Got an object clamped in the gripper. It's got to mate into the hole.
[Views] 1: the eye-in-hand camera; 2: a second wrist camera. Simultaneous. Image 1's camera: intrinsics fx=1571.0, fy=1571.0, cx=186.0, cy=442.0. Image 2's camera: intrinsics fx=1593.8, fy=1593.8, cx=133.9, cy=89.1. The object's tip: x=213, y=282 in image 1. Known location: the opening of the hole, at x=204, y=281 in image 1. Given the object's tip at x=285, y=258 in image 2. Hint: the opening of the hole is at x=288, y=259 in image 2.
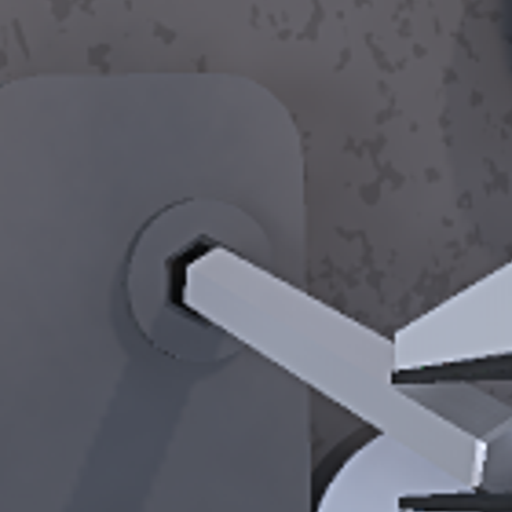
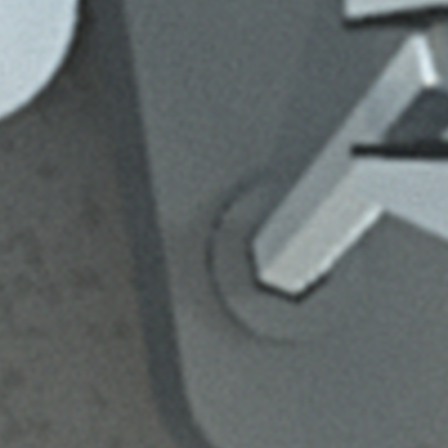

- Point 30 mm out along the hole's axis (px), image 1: x=317, y=297
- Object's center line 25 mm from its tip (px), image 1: x=315, y=343
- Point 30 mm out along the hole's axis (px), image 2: x=389, y=232
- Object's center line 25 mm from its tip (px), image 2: x=345, y=189
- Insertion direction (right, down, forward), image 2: [-0.26, 0.20, 0.94]
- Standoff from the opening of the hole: 1.0 mm
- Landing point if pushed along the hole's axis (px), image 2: x=282, y=259
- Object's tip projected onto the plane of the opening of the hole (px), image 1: x=210, y=281
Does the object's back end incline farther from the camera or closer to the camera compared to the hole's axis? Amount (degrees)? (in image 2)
2° closer
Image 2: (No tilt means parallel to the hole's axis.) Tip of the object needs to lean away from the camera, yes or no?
No
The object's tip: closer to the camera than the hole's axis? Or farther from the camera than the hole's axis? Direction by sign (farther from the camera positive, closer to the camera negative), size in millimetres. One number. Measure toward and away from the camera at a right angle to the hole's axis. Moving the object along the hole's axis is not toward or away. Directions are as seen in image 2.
-0.7
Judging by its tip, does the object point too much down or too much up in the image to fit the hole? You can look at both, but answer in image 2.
down
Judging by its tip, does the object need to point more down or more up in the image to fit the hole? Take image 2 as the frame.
up
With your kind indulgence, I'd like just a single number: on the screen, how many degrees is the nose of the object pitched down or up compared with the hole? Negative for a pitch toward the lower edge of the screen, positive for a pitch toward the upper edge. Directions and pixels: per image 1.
+12°
